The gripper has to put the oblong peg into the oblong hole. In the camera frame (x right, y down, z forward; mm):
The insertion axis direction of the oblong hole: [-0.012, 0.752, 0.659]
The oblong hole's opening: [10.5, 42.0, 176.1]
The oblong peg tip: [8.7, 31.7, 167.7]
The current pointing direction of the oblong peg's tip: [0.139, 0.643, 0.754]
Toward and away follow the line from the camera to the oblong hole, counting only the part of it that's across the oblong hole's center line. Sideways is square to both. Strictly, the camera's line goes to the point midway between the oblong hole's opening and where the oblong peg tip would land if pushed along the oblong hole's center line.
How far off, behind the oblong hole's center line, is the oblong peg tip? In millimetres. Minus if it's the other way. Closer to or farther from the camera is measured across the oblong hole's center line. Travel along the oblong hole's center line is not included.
0.2
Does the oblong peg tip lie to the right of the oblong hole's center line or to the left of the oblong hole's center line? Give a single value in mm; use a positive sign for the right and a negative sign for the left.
-2.1
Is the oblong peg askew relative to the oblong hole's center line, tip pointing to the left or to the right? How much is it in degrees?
7.7 degrees right
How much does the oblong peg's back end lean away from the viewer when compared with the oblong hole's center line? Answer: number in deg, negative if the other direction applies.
-9.2
